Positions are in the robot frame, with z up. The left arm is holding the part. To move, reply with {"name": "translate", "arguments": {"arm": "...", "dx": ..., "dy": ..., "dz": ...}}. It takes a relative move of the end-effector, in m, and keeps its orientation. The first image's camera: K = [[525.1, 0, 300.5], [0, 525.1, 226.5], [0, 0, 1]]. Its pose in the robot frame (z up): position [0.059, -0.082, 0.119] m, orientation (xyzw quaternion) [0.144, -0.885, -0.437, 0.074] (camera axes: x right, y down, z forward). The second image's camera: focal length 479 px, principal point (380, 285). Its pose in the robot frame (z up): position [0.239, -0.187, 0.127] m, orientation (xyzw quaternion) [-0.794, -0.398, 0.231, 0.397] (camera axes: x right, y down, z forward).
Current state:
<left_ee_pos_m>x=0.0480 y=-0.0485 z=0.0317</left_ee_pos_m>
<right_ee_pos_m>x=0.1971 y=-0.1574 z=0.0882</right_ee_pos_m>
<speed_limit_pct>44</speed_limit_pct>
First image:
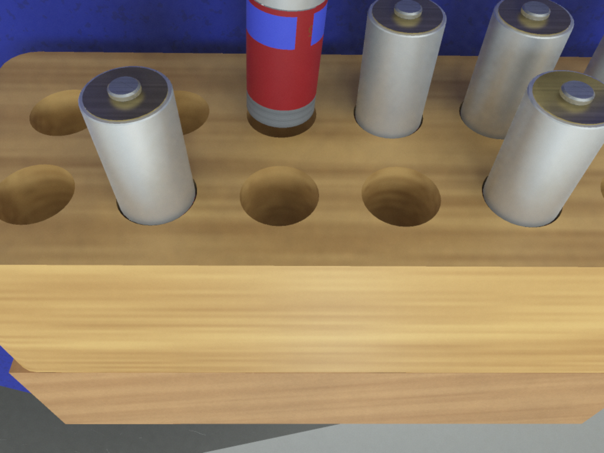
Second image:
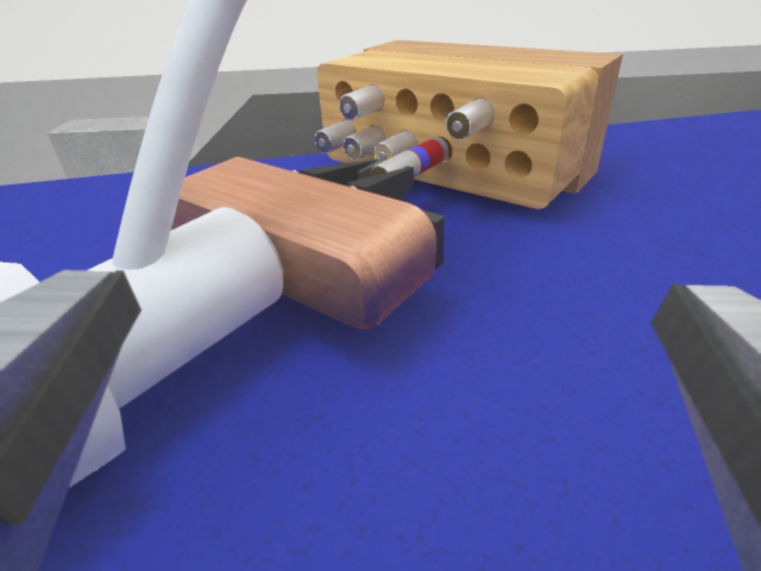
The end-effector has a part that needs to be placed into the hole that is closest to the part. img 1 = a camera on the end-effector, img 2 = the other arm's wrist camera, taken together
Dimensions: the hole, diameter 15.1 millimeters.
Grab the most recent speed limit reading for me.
44%

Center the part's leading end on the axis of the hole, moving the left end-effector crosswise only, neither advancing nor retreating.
{"name": "translate", "arguments": {"arm": "left", "dx": -0.0001, "dy": 0.0000, "dz": -0.0013}}
